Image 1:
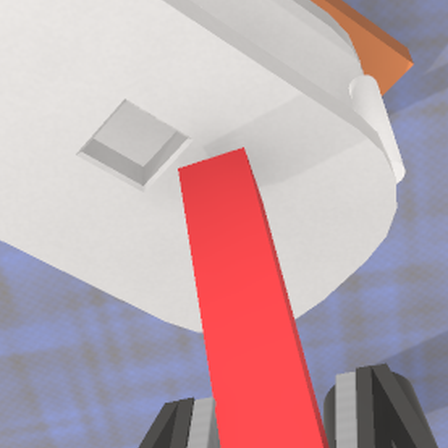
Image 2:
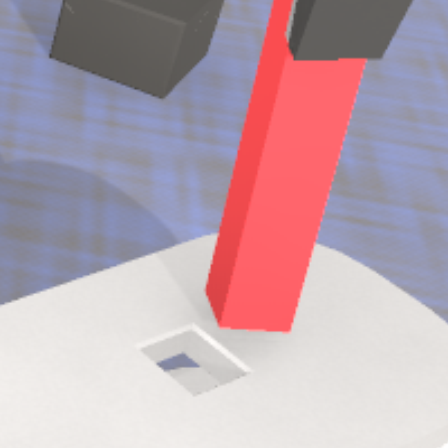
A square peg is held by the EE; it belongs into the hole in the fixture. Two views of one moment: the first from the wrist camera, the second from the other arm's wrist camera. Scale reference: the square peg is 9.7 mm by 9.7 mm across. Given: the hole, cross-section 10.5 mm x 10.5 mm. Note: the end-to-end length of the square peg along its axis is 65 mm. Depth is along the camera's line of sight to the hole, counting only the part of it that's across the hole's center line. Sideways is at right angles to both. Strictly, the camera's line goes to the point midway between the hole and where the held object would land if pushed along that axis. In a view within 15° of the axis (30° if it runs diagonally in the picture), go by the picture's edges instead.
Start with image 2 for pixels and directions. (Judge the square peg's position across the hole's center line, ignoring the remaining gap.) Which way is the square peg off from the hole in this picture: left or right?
right

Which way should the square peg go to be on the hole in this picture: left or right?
left

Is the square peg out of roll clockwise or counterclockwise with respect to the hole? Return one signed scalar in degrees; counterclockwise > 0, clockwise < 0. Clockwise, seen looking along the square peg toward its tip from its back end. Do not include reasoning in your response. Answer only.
-35

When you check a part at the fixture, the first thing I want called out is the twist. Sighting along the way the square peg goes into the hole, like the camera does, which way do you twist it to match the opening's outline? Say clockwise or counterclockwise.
counterclockwise

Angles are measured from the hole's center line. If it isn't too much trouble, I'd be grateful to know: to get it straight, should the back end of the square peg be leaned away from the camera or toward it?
Toward

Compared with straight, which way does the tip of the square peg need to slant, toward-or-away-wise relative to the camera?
Away from the camera

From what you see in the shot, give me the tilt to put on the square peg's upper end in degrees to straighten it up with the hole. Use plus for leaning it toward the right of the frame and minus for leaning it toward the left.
5°

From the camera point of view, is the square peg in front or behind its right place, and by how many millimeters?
Behind, 12.5 mm

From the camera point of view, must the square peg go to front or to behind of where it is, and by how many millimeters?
To front, 12.5 mm

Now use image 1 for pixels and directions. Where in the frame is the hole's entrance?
(134, 147)

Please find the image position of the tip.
(220, 184)

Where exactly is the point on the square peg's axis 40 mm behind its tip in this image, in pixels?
(263, 384)

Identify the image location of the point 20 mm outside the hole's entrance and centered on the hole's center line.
(132, 243)

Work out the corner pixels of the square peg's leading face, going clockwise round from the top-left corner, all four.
(177, 168), (244, 147), (262, 200), (198, 221)

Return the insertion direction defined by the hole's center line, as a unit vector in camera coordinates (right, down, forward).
[-0.12, -0.56, 0.82]

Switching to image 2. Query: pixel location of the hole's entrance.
(193, 358)

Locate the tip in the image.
(246, 311)

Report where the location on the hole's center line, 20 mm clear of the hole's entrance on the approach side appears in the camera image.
(235, 245)

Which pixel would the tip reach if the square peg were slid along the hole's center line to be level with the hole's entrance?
(242, 321)

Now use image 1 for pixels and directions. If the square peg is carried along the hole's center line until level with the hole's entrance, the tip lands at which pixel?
(220, 176)
